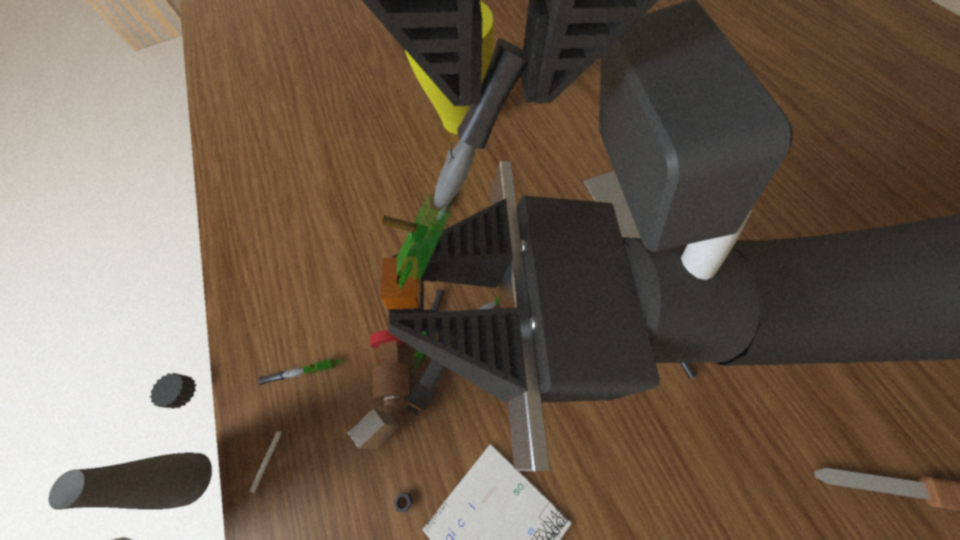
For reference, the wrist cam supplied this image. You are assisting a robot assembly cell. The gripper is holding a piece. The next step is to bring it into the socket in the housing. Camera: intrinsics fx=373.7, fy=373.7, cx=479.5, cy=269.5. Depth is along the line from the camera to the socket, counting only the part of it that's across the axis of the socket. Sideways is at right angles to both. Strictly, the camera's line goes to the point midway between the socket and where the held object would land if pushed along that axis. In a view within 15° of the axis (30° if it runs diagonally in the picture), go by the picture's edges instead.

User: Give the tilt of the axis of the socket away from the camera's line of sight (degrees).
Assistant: 28
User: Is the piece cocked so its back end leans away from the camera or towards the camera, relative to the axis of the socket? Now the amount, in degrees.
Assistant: 5 degrees away
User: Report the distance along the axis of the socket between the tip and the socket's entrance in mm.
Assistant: 3 mm
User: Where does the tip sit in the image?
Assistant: (400, 285)
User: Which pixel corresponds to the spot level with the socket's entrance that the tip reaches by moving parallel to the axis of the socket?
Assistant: (401, 288)
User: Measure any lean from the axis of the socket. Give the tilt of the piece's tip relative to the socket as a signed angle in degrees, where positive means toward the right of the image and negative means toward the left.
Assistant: -30°
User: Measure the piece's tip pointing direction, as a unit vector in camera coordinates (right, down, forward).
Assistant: [-0.43, 0.64, 0.64]
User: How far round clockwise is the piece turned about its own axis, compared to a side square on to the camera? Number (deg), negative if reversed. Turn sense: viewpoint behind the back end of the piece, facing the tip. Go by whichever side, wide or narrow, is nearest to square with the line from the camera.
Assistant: -19
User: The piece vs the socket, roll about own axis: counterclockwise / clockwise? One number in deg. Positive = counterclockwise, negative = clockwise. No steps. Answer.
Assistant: 1
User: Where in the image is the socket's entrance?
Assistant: (399, 277)
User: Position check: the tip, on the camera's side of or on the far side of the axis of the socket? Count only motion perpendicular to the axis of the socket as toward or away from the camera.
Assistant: camera's side
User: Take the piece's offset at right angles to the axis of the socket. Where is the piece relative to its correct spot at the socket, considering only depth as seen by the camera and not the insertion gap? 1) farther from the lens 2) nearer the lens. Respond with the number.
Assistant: 2
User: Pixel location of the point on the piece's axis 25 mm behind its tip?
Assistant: (423, 236)
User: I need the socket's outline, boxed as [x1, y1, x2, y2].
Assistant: [396, 270, 401, 283]
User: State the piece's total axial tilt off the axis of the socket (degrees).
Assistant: 30
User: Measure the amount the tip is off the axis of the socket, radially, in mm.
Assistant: 5
